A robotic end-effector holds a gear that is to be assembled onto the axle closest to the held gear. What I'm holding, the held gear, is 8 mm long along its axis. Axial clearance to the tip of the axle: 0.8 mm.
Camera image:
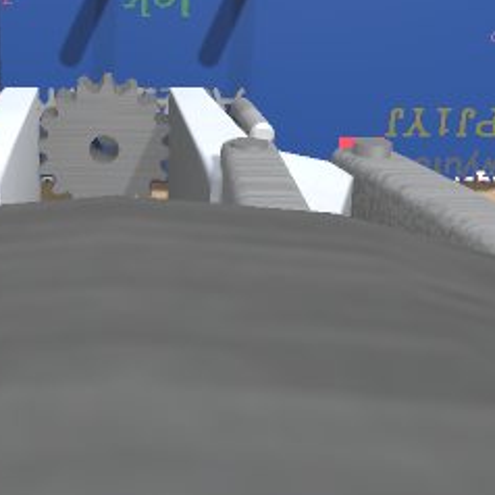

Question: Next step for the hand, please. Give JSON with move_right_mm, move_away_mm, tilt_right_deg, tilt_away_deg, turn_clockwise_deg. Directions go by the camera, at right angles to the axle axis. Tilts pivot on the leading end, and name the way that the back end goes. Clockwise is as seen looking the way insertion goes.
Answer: {"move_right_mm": 1.0, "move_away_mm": 0.0, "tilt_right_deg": 1, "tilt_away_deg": -3, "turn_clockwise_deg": 0}
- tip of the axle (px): x=109, y=135
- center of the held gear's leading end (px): x=104, y=137
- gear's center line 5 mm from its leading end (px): x=104, y=144
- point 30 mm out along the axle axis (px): x=110, y=183
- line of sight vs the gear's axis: 18.0 deg
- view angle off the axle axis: 15.2 deg
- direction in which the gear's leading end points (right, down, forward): [0.01, -0.29, 0.96]
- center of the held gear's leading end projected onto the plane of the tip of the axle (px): x=104, y=135
